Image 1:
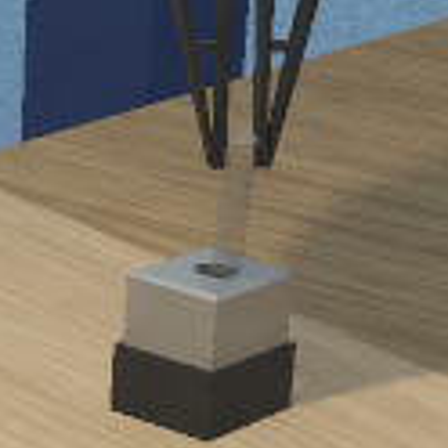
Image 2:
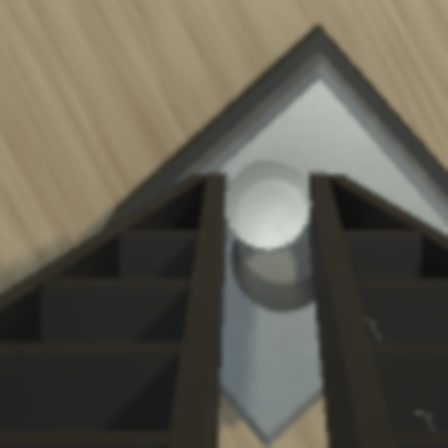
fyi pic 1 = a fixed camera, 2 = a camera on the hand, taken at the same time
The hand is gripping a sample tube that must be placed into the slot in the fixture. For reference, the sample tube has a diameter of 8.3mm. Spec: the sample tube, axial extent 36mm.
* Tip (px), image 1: (225, 267)
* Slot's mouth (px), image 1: (215, 270)
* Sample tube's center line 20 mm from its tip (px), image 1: (234, 197)
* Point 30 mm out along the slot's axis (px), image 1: (224, 156)
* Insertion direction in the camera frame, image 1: [-0.08, 0.89, 0.46]
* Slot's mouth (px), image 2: (282, 258)
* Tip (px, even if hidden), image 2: (272, 216)
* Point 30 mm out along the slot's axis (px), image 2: (279, 317)
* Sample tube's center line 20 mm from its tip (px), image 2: (269, 210)
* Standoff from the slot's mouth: 2.3 mm
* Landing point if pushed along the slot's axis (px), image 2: (272, 213)
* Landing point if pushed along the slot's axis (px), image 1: (224, 276)
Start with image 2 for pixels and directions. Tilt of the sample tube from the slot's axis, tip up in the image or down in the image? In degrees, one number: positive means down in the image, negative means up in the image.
11
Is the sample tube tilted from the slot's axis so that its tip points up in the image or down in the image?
Down
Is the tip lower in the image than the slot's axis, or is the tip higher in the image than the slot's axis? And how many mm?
5.2 mm higher
